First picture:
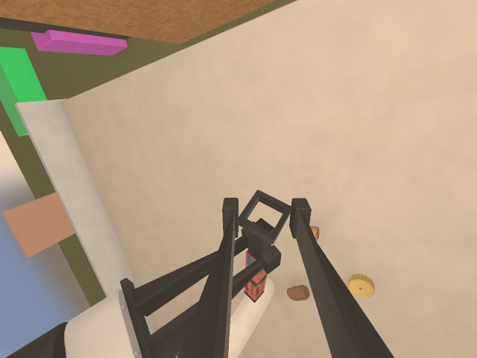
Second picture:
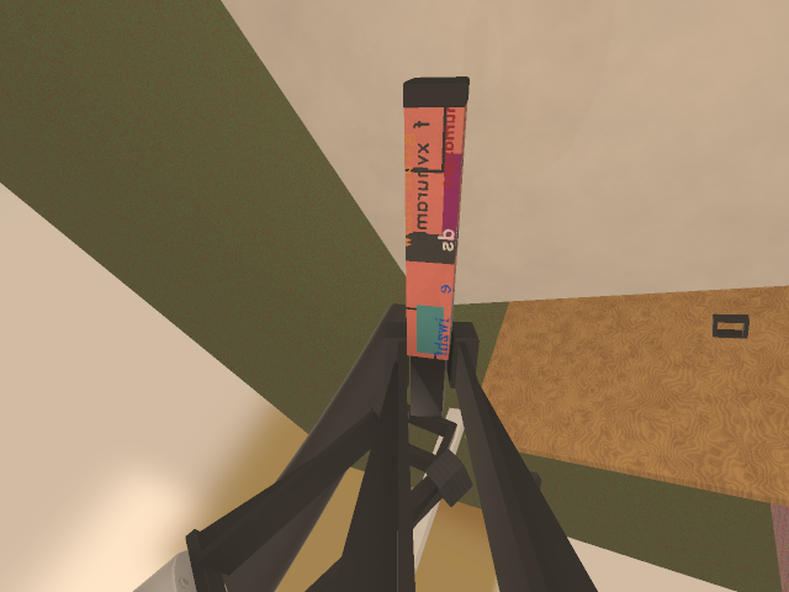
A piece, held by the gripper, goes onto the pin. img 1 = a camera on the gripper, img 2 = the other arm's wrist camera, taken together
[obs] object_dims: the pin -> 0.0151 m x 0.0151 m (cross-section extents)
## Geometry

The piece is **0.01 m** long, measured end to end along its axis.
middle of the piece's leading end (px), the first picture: (264,218)
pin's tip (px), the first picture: (261,228)
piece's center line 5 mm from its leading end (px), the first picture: (264,215)
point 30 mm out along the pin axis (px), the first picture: (264,205)
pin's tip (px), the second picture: (428,405)
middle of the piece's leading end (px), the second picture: (422,430)
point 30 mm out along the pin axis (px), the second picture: (427,443)
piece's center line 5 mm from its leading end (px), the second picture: (420,437)
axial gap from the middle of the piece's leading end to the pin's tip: 17.5 mm
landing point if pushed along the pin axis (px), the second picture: (422,407)
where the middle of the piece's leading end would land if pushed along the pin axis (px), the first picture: (262,231)
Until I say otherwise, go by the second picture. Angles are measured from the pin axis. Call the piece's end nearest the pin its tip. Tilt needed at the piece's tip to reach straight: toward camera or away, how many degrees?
Toward, 8°
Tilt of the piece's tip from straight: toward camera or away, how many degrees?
Away, 8°
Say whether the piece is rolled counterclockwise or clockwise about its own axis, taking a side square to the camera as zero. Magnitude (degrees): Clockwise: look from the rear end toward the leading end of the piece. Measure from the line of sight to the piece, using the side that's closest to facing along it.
counterclockwise, 12 degrees
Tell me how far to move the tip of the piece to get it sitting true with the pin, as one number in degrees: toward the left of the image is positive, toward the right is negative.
8°
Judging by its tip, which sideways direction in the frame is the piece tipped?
Right
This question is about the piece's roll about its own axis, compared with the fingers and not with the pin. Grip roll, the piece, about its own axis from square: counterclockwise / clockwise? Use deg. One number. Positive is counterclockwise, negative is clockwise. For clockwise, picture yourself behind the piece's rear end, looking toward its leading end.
-31
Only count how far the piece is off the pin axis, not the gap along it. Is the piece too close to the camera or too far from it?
Too close
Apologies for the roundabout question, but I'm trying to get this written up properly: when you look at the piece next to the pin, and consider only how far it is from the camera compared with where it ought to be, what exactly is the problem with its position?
It's too close to the camera
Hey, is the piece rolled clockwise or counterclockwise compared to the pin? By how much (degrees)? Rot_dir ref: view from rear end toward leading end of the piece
counterclockwise, 12 degrees
